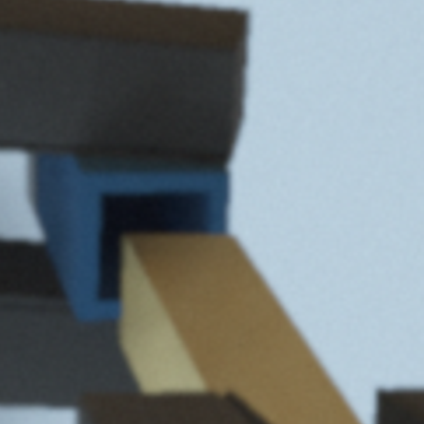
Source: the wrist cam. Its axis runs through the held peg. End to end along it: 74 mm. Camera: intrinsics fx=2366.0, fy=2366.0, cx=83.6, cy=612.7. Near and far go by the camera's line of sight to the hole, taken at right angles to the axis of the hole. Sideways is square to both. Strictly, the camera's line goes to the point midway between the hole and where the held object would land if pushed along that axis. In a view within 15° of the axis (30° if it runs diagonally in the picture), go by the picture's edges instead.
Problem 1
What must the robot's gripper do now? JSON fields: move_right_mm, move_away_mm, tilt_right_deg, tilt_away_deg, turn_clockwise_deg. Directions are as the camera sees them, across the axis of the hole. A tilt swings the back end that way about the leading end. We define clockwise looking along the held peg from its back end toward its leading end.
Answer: {"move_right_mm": 0.0, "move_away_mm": 0.0, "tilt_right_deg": 0, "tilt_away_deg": 0, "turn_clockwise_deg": 0}

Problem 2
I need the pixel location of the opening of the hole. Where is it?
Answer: [154, 247]

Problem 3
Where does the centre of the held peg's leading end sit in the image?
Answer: [177, 288]

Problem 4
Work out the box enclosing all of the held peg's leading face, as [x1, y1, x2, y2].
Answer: [120, 234, 234, 342]

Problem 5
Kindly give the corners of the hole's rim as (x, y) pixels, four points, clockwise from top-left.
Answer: [100, 192], [212, 191], [206, 300], [96, 302]

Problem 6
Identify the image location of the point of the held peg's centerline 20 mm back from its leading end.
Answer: [224, 372]

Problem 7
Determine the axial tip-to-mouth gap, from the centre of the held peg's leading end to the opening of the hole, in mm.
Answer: 11 mm

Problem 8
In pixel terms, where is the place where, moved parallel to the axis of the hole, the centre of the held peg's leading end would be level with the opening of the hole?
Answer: [154, 247]
